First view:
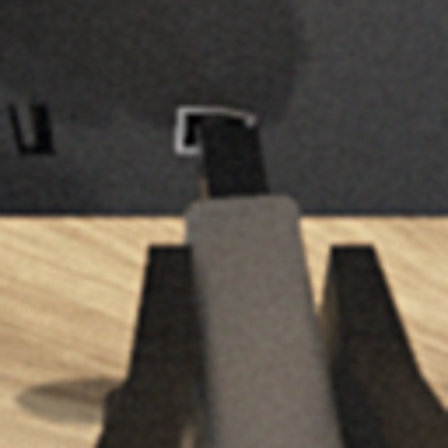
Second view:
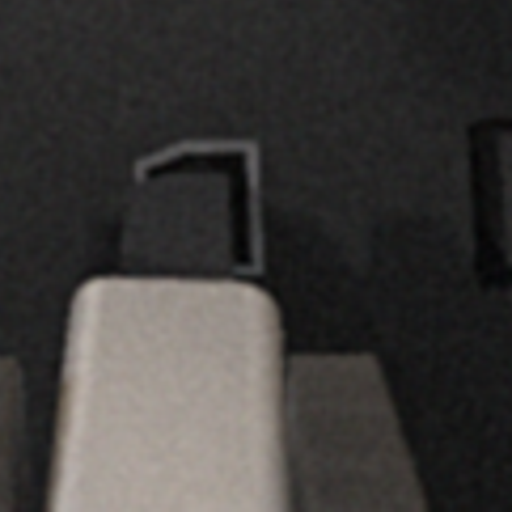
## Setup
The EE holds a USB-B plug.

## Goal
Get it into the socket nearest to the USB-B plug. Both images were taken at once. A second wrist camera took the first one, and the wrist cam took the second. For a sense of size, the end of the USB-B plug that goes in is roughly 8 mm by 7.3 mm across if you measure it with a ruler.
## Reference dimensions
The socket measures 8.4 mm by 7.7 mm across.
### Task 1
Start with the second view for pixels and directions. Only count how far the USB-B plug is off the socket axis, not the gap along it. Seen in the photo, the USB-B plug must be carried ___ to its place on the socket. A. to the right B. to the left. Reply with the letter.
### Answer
A

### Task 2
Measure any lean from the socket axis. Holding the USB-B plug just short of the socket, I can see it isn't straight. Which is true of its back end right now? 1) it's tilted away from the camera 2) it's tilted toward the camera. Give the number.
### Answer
1

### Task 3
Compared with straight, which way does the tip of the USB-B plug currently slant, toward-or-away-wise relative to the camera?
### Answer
Toward the camera

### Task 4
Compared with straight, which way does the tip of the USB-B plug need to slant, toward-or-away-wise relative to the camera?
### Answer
Away from the camera

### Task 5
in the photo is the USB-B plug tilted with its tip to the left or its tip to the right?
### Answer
right
